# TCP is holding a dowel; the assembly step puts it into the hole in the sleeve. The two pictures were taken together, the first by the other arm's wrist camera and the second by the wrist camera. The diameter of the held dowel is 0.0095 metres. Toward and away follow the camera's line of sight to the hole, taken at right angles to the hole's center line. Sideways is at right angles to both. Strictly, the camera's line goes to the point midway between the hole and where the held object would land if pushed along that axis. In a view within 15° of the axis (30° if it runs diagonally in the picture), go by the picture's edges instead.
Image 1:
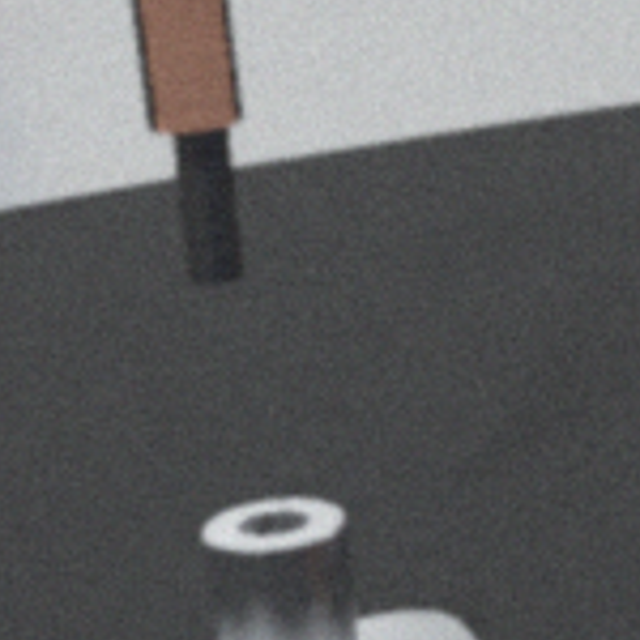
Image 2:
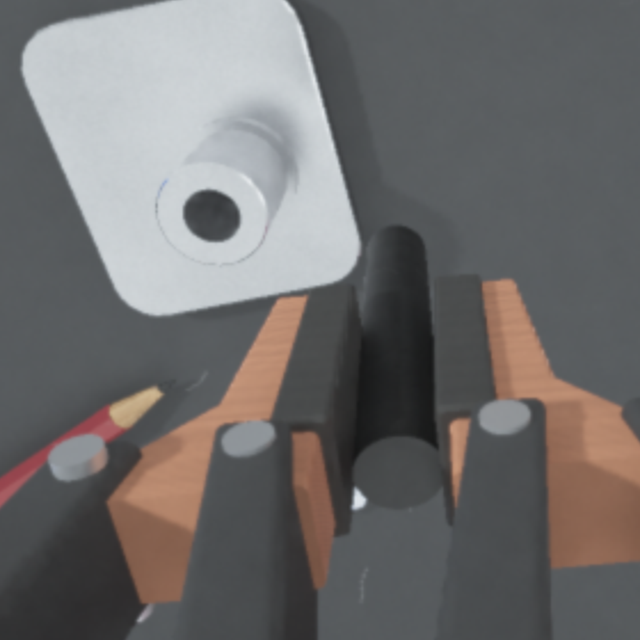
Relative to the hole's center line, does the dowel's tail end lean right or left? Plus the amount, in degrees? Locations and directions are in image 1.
right, 1 degree
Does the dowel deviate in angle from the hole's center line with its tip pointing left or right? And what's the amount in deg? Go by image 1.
left, 1 degree
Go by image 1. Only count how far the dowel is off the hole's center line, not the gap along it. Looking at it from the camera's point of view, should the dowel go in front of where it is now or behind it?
front
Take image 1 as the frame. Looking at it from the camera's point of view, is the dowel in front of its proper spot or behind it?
behind
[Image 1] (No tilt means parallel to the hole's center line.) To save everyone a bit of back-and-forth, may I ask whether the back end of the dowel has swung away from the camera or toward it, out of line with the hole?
Away
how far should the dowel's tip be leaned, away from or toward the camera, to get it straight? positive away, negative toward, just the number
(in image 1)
+2°
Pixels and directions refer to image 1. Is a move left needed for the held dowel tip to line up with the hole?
no
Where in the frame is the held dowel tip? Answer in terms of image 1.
[216, 279]
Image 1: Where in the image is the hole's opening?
[273, 523]
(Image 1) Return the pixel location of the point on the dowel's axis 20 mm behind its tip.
[203, 160]
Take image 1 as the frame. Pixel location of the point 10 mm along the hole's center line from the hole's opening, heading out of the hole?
[265, 459]
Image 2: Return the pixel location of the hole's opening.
[212, 216]
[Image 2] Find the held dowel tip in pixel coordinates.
[396, 252]
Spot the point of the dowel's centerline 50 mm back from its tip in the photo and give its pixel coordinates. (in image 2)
[399, 449]
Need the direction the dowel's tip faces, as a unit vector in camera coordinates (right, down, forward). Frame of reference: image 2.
[-0.09, -0.46, 0.88]
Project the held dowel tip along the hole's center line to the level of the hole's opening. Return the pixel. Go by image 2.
[402, 189]
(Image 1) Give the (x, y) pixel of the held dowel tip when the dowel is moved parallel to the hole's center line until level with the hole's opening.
[238, 455]
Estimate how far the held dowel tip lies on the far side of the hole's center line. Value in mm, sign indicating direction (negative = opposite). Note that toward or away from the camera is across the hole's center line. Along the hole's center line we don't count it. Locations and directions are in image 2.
-20.2
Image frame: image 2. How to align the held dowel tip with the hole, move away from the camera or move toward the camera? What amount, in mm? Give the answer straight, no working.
away, 20.2 mm
